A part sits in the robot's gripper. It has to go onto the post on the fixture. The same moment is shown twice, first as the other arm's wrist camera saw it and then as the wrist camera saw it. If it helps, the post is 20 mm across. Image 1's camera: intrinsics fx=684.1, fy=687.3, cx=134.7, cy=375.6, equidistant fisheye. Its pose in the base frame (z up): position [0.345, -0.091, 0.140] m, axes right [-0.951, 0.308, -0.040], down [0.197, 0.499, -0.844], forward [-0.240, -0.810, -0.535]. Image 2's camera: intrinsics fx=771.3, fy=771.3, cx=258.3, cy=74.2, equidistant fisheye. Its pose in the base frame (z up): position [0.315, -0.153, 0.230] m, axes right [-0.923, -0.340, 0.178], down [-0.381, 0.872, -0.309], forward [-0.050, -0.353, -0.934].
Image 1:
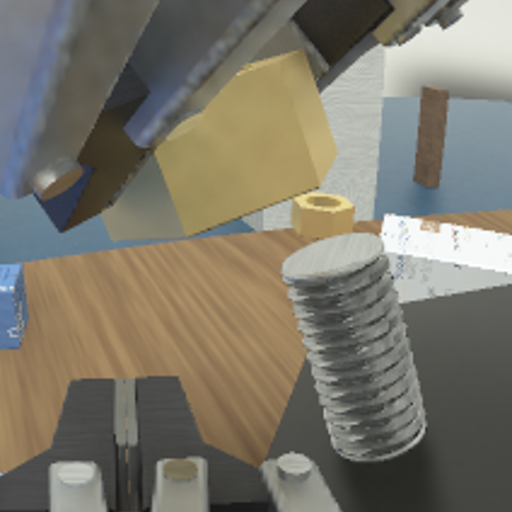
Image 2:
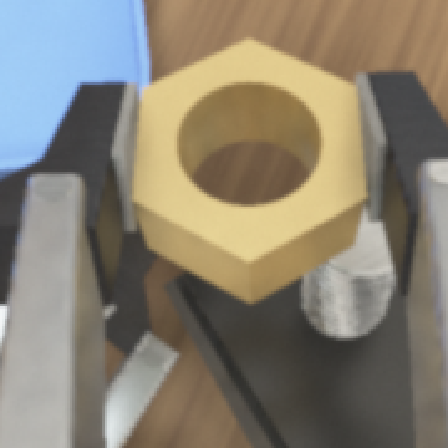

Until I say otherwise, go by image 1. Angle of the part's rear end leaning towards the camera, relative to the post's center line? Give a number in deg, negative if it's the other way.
0.7

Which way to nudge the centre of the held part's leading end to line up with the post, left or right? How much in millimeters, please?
13.0 mm right

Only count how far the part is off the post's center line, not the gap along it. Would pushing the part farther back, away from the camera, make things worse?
No

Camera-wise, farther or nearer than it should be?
Nearer
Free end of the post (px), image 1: [330, 252]
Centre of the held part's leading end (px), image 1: [227, 195]
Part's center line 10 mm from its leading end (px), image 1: [204, 132]
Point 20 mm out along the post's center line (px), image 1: [296, 144]
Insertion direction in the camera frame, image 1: [0.37, 0.85, 0.37]
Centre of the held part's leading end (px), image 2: [251, 195]
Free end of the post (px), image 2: [363, 226]
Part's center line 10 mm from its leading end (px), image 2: [250, 165]
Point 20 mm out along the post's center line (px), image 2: [377, 172]
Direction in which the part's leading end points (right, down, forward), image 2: [0.01, 0.59, 0.81]
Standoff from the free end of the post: 18.3 mm
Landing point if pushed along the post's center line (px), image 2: [252, 242]
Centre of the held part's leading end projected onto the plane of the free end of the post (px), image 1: [266, 305]

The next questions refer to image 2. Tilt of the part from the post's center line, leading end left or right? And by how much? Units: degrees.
0.1 deg right
